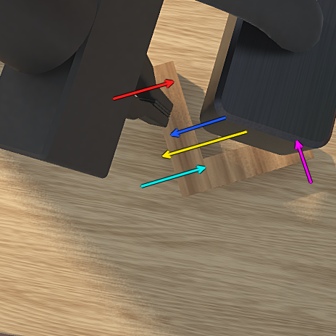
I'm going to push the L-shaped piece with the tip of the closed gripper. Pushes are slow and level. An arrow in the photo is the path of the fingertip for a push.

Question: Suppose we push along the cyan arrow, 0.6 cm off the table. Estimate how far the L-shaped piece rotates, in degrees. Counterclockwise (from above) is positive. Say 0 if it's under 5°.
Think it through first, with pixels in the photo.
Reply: The push goes from [141, 186] to [204, 167].
In the photo, it goes mostly right.
The center of mass is at [211, 143].
The push's line passes below the center of mass.
Pushing right, below the center of mass, turns it counterclockwise.
Answer: 20
